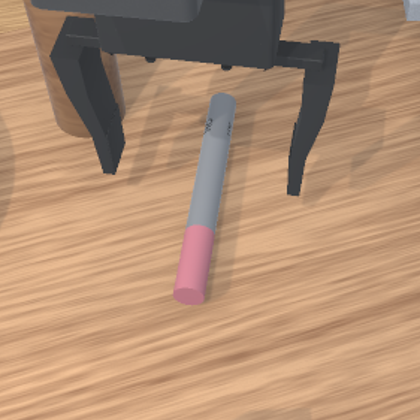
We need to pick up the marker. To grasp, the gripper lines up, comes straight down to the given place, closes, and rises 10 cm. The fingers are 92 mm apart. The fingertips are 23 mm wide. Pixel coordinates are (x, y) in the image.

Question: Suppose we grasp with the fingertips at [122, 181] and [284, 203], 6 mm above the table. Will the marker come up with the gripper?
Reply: Yes.
